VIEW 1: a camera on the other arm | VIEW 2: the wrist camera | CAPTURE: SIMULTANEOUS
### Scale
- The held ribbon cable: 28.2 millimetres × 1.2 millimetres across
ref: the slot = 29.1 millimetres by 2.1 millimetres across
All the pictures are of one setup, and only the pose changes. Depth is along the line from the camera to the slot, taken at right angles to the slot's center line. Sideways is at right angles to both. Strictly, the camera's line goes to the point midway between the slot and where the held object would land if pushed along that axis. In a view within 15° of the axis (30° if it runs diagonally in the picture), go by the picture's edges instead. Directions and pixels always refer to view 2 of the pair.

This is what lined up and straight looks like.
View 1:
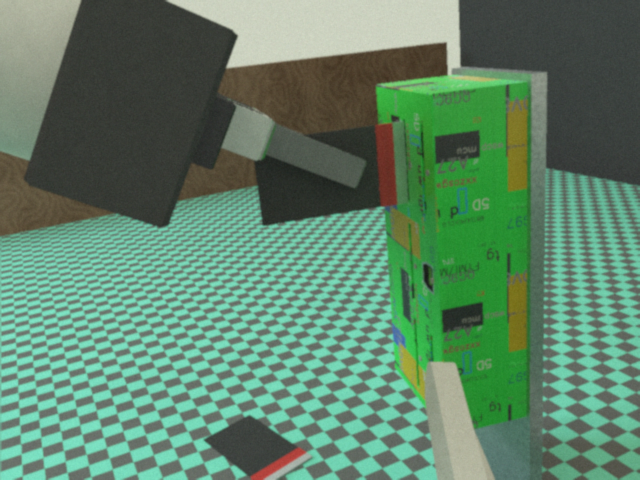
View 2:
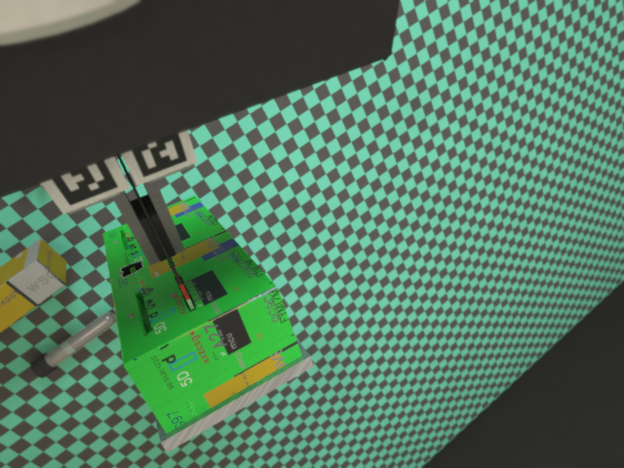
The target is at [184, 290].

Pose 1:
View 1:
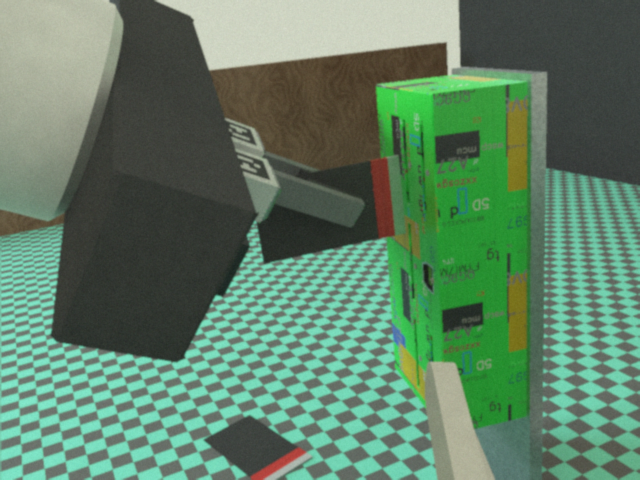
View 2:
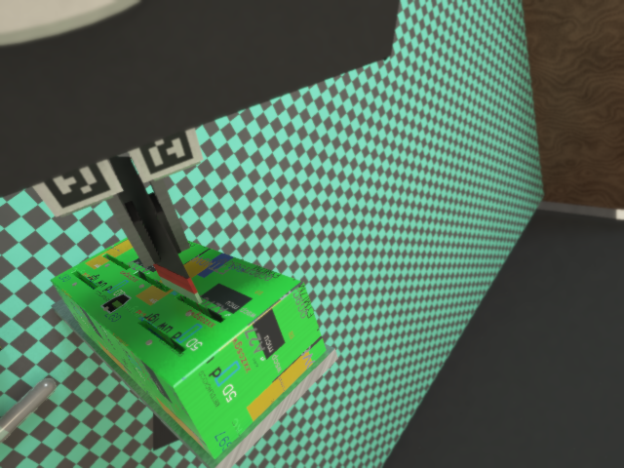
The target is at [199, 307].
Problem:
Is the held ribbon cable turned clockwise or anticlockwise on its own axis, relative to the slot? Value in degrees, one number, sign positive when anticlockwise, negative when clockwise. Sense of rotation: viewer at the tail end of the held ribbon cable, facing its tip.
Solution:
-1
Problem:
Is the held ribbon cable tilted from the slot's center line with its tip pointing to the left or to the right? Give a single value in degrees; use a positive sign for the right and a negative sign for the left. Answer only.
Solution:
1
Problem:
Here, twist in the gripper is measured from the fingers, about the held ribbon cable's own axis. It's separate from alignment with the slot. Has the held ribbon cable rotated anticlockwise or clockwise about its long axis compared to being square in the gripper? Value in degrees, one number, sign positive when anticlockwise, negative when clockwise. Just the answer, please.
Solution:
17
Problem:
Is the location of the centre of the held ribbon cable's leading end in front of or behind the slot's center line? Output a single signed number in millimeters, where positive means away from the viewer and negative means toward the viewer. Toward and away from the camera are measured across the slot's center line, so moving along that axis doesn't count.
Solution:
10.9
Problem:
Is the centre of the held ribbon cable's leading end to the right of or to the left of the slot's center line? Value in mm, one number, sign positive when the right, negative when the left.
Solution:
-3.0

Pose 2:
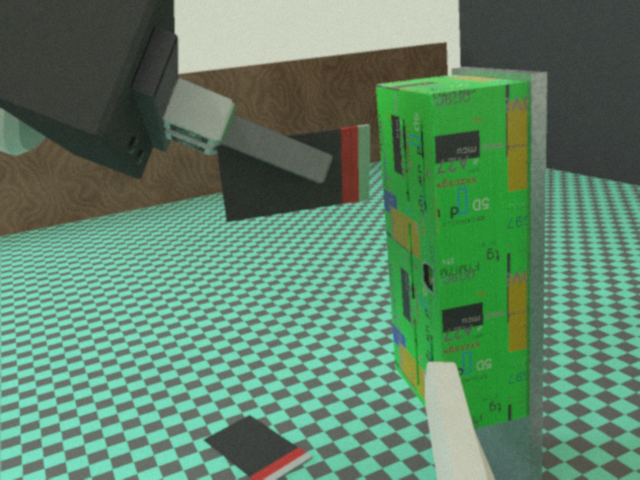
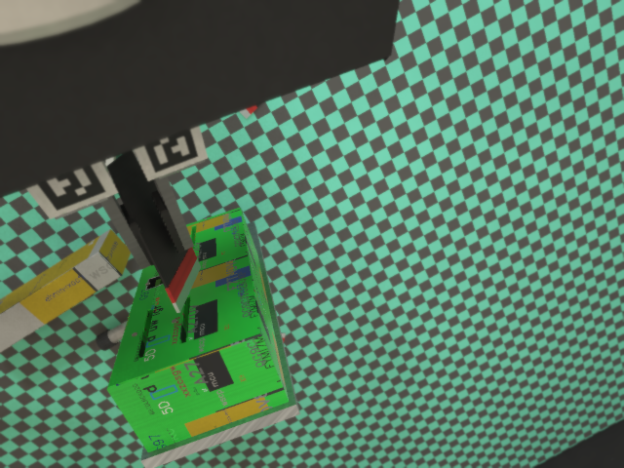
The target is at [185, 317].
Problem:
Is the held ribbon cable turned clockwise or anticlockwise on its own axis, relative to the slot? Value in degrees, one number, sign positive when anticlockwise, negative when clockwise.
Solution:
-13
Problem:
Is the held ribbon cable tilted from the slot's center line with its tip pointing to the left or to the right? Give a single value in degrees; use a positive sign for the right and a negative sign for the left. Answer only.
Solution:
0
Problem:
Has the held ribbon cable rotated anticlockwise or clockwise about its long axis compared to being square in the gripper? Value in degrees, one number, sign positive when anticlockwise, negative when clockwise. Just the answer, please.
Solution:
-28
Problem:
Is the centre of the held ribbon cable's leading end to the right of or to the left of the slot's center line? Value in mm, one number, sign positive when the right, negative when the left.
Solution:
5.7

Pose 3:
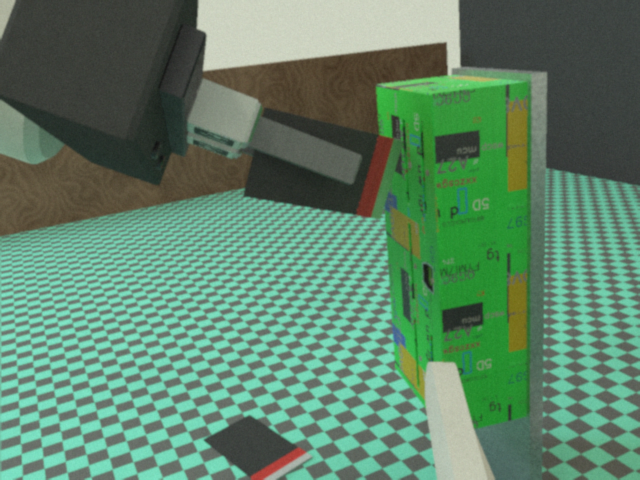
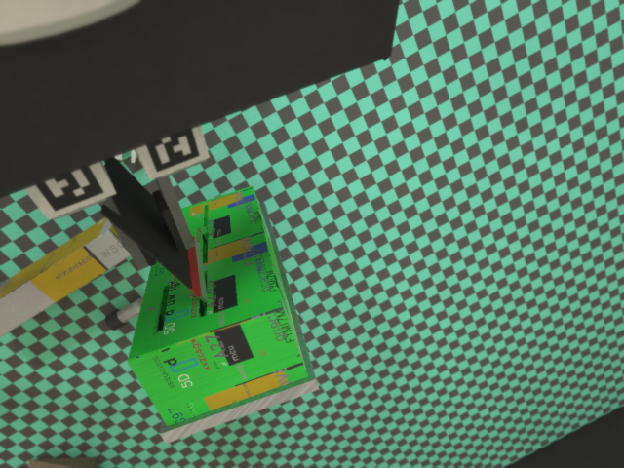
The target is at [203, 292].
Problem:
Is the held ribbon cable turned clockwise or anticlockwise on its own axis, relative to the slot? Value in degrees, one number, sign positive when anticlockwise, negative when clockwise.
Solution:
-3
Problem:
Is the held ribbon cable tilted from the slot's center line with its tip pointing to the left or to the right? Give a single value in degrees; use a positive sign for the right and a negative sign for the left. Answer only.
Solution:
16
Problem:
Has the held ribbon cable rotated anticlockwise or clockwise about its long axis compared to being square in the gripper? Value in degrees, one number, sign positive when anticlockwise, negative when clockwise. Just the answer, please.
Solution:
-16
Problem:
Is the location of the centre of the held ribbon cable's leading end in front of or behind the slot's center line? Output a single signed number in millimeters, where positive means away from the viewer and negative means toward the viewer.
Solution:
5.3
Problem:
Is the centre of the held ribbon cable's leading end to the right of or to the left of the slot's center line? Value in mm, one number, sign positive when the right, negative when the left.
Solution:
2.7

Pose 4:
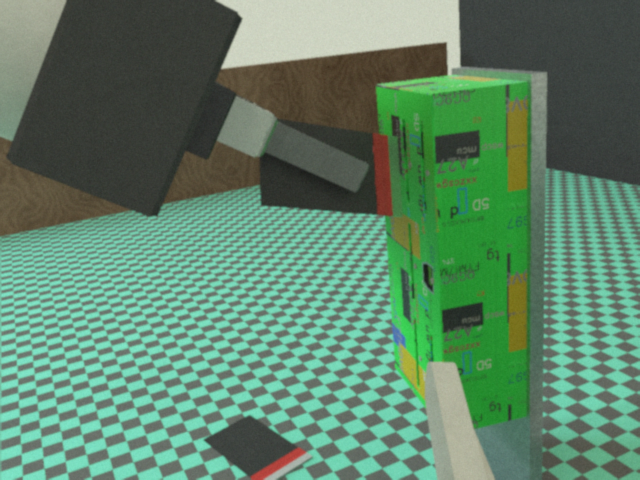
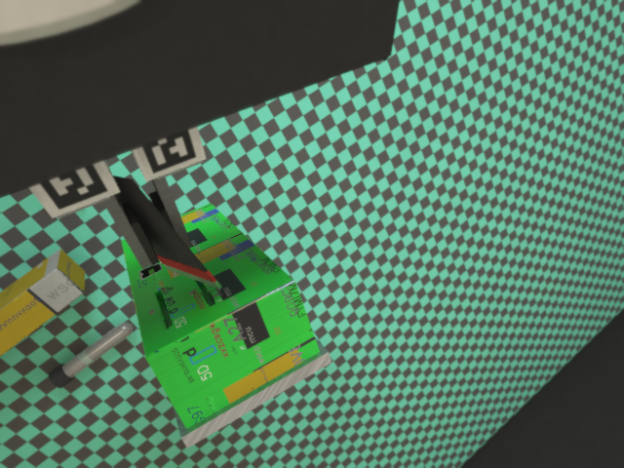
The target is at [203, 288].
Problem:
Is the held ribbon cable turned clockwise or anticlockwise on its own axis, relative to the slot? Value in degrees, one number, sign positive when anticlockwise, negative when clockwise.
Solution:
26
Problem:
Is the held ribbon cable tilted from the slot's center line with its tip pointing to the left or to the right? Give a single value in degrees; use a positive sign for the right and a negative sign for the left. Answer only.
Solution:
12
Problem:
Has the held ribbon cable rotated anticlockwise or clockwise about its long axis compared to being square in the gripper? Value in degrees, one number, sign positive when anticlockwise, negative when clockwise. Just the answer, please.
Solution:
28
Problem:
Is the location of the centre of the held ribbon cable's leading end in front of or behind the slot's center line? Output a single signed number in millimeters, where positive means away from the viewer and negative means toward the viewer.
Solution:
4.1
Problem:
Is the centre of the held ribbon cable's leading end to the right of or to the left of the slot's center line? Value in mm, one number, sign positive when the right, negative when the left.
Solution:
-1.3
